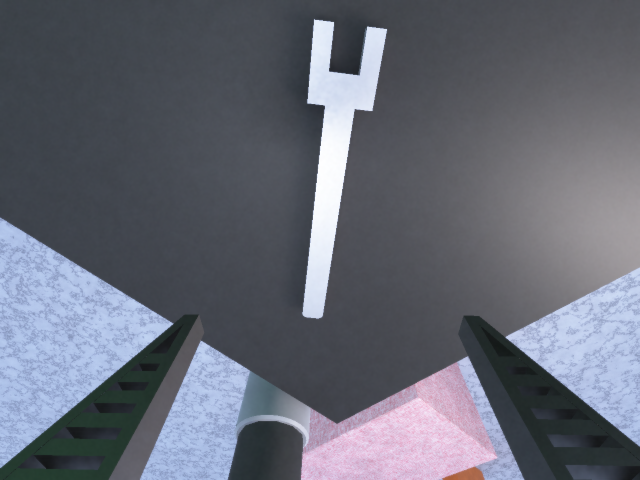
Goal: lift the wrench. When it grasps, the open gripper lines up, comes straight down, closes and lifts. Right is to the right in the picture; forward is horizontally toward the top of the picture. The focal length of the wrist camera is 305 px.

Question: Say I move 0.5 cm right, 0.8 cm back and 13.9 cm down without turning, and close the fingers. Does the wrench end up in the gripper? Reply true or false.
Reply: true

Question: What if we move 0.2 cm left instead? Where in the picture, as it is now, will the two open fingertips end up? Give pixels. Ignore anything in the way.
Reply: (194, 323) and (452, 324)

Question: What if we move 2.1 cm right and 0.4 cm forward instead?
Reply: (265, 316) and (532, 317)
